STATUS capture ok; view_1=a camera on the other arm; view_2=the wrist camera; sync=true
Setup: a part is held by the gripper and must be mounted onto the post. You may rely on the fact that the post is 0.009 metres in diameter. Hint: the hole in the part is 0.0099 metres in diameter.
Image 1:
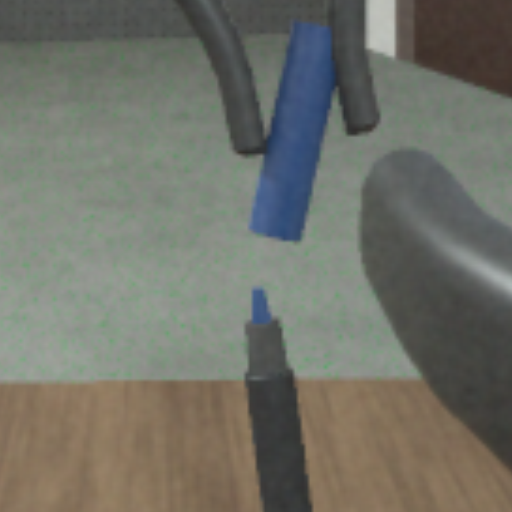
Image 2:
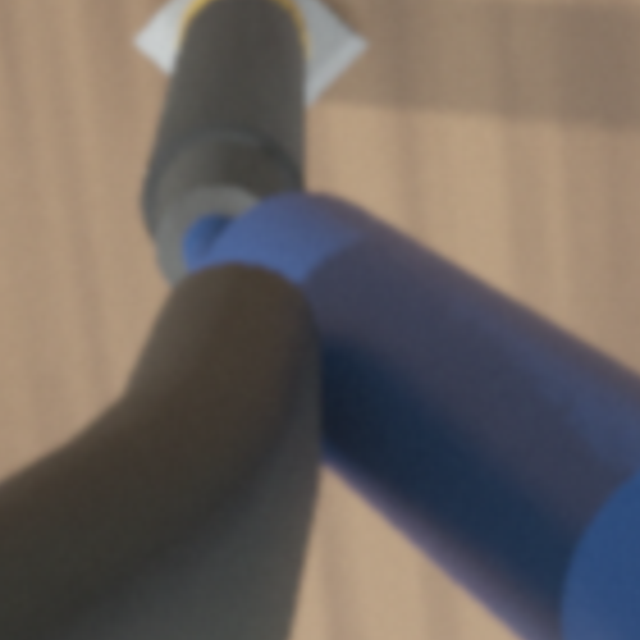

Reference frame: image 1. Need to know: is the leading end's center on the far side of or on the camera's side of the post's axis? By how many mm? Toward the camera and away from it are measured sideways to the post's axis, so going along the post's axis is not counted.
far side, 2.0 mm

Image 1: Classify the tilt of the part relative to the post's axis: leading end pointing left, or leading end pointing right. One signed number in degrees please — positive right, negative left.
-19

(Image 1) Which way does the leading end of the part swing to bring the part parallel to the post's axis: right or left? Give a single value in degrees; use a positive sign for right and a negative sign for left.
19
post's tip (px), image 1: [257, 288]
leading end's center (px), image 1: [274, 235]
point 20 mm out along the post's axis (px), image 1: [246, 201]
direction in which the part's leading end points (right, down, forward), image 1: [-0.20, 0.98, 0.05]
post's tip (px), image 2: [213, 279]
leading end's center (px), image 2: [298, 296]
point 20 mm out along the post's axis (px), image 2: [201, 382]
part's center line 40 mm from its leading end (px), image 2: [609, 524]
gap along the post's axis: 11.3 mm
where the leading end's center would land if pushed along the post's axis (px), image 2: [299, 244]
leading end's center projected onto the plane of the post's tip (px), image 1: [281, 284]

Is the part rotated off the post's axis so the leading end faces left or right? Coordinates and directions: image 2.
left

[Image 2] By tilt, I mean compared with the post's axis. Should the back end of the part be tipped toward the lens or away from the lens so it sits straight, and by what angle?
Away from the lens, 3°

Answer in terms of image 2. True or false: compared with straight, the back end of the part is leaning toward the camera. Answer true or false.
true
